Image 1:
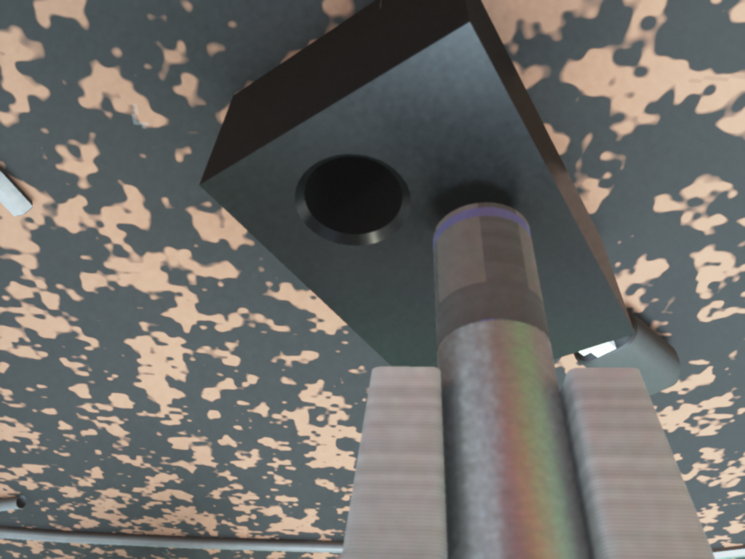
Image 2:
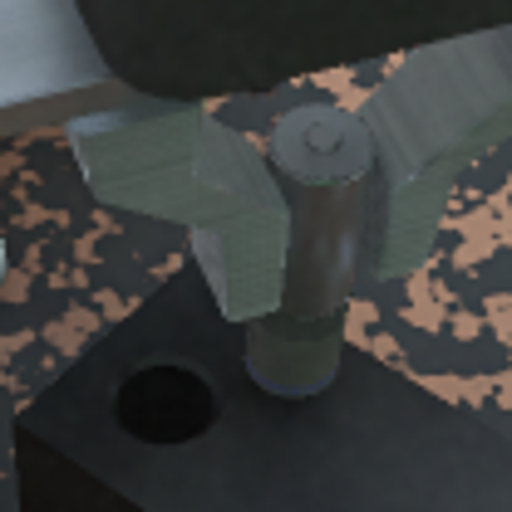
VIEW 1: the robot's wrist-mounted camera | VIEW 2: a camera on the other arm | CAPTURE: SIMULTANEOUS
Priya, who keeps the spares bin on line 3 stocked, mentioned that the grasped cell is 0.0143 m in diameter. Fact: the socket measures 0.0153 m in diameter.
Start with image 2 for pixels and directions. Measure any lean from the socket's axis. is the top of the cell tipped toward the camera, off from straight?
yes

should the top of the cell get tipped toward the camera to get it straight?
no

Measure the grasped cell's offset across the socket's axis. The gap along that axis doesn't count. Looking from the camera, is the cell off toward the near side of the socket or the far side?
Far side

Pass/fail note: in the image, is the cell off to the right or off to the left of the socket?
Off to the right

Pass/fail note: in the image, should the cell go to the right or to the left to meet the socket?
To the left
